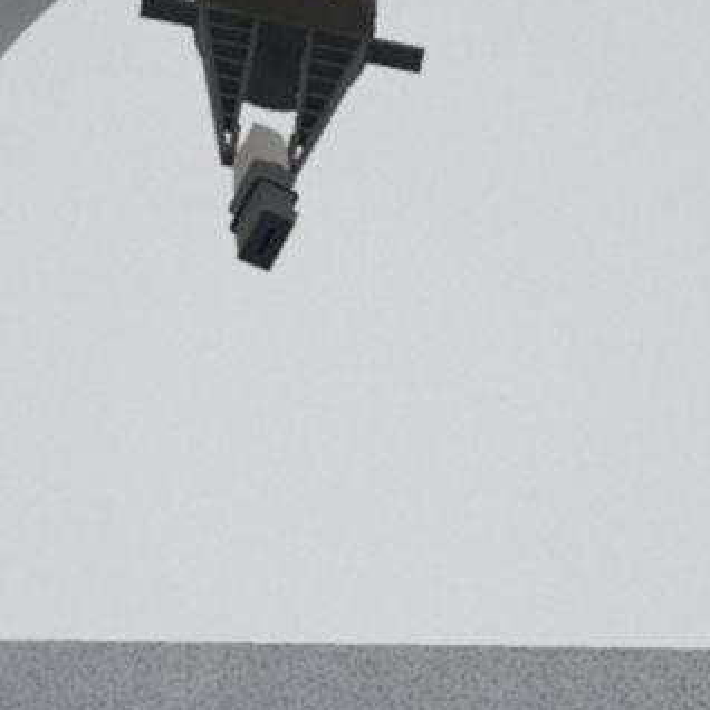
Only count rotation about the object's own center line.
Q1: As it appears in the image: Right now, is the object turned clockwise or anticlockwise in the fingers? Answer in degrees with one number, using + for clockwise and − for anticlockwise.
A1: 15
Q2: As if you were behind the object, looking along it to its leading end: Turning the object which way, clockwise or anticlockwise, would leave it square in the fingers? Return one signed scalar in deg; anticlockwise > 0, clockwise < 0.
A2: -15
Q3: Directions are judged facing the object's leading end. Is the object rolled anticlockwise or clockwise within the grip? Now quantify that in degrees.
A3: 15° clockwise
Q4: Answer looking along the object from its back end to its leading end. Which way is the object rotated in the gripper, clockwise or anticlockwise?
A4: Anticlockwise
